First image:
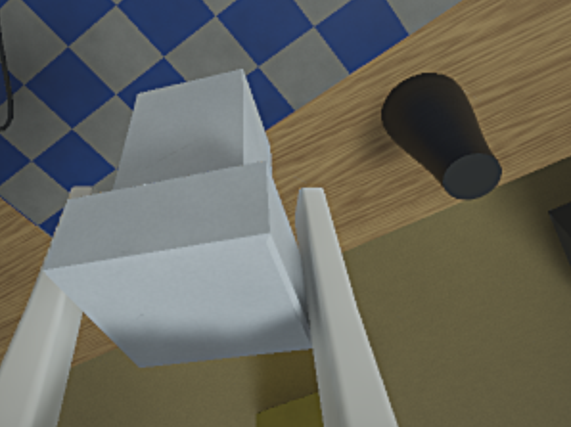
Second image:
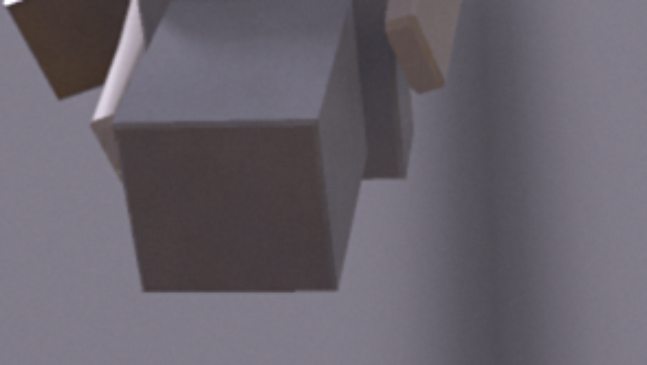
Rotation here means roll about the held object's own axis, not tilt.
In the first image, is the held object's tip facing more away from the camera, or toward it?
away

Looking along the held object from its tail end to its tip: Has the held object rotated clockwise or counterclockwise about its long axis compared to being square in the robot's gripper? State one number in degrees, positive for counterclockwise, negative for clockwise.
18

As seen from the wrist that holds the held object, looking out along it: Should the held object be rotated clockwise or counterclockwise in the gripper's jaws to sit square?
clockwise

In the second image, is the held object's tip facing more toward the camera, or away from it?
toward

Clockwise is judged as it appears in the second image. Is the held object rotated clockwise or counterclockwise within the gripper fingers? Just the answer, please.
clockwise
